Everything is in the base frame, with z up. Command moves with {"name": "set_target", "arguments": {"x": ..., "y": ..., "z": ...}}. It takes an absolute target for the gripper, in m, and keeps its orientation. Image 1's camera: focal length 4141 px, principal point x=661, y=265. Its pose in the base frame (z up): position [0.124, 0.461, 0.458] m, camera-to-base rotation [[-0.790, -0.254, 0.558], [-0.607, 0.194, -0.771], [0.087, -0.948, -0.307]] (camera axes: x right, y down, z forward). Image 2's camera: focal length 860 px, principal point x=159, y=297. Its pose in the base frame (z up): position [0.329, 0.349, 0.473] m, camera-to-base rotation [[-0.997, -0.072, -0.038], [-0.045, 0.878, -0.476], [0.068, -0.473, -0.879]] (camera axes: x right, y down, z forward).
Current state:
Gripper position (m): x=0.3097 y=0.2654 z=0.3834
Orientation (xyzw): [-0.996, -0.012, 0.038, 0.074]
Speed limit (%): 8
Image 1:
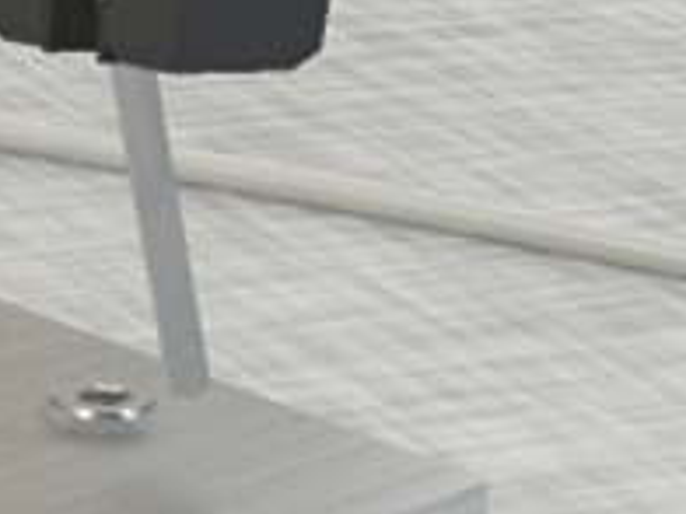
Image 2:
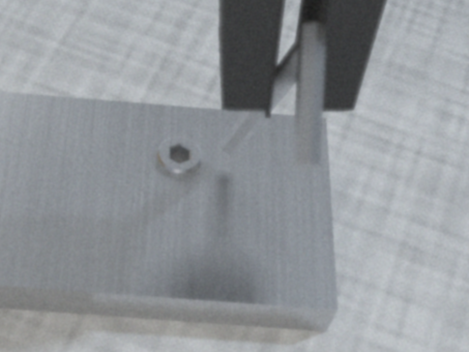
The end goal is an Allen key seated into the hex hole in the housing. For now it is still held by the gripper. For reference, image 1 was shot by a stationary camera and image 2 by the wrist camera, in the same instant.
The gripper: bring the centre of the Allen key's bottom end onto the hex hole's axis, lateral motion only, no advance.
{"name": "set_target", "arguments": {"x": 0.3181, "y": 0.2653, "z": 0.3834}}

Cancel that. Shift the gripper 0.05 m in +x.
{"name": "set_target", "arguments": {"x": 0.3597, "y": 0.2654, "z": 0.3834}}
